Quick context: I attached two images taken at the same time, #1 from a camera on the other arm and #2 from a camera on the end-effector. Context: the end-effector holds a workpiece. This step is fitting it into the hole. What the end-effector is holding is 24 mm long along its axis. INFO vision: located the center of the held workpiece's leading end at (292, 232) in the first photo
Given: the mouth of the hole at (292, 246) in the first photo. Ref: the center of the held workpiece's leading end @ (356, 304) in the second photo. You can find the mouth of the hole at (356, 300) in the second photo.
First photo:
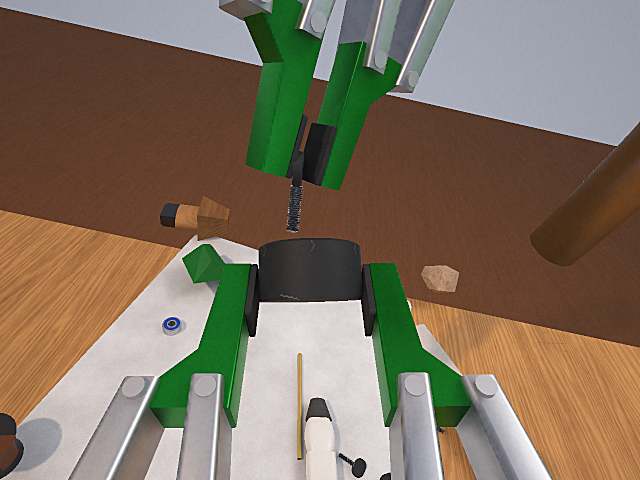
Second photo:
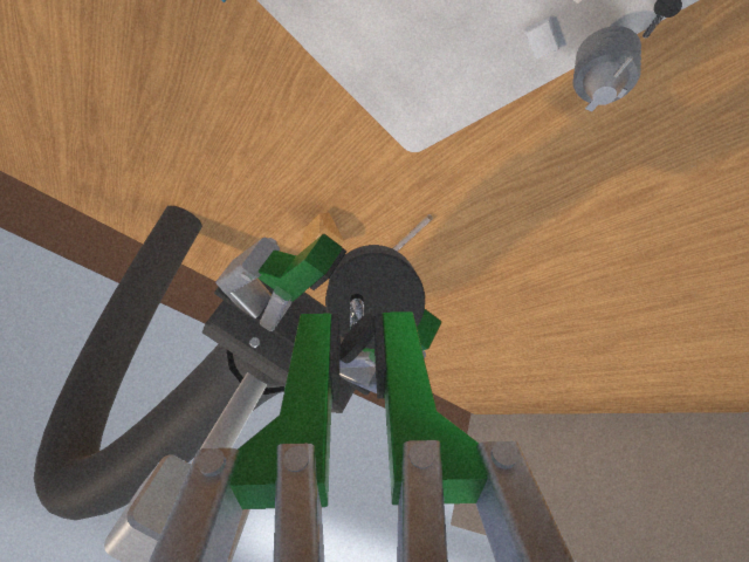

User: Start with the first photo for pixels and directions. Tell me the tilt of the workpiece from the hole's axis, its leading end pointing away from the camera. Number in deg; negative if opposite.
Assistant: 9
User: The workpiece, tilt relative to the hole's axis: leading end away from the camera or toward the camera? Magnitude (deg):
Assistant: Away, 9°
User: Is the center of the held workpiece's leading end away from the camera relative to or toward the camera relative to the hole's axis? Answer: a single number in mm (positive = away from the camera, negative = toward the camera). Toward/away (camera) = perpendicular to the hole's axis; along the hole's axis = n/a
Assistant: 0.1
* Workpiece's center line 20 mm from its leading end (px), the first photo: (298, 165)
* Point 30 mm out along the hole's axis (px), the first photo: (290, 150)
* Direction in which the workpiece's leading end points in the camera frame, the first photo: [-0.10, 0.99, -0.03]
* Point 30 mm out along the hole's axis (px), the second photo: (357, 335)
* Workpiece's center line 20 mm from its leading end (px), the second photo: (357, 341)
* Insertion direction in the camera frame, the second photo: [-0.02, -0.25, 0.97]
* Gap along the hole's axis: 4.3 mm
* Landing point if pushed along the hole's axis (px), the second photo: (356, 300)
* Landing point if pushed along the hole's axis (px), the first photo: (292, 246)
